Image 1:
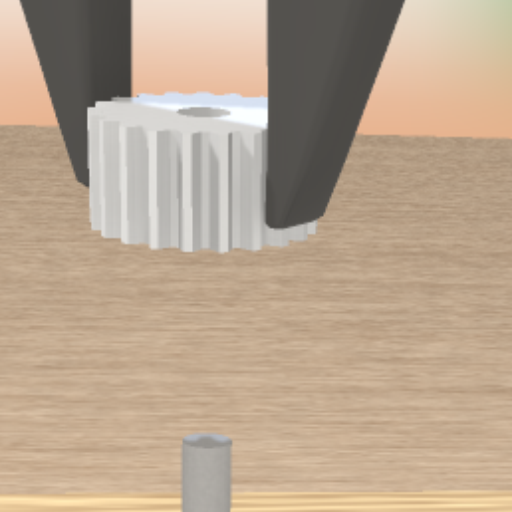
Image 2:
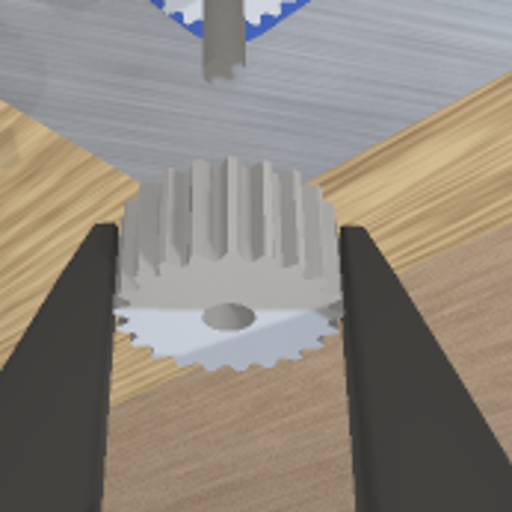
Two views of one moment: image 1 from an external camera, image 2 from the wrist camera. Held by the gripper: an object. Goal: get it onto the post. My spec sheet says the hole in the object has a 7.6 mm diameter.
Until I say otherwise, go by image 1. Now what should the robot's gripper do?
Shift the object 0.7 mm to the right. Then slide it straight on.
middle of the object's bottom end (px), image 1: (204, 225)
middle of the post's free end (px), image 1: (206, 440)
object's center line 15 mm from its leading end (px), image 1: (204, 118)
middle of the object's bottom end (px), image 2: (228, 227)
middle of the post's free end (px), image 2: (224, 73)
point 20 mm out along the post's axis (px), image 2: (224, 165)
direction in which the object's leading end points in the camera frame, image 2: [0.00, -0.83, 0.56]
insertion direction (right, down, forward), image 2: [0.00, -0.84, 0.54]
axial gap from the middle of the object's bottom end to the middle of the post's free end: 32.1 mm
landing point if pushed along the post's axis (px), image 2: (227, 71)
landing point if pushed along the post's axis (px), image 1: (202, 440)
